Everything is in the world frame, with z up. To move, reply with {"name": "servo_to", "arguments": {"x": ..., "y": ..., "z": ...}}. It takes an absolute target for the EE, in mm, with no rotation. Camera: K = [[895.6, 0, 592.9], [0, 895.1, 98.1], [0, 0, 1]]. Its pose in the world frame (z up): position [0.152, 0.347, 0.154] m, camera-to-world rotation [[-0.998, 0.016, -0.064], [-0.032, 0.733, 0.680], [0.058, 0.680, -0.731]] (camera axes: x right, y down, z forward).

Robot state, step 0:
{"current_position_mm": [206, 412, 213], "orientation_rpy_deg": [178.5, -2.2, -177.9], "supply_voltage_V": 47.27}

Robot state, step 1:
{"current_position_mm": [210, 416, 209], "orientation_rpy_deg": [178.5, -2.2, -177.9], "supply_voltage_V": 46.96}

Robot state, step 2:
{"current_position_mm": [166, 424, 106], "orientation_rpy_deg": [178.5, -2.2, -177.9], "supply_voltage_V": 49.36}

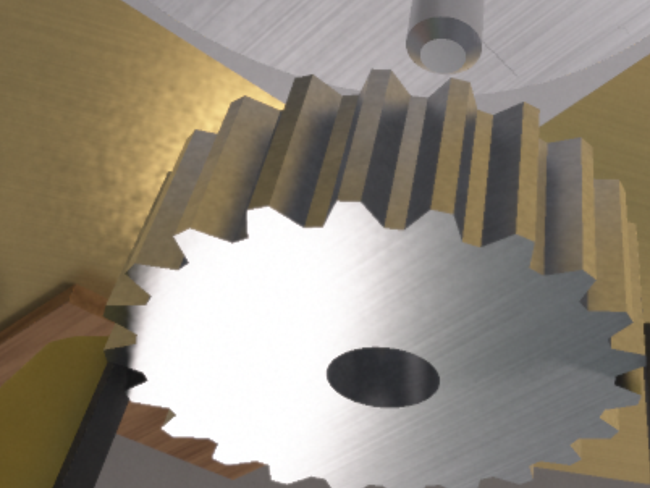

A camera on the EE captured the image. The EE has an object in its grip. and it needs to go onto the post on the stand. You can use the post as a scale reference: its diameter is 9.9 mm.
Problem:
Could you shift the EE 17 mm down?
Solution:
{"name": "servo_to", "arguments": {"x": 166, "y": 424, "z": 89}}
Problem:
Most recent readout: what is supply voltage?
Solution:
49.36 V
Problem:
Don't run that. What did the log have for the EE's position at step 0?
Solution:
[206, 412, 213]
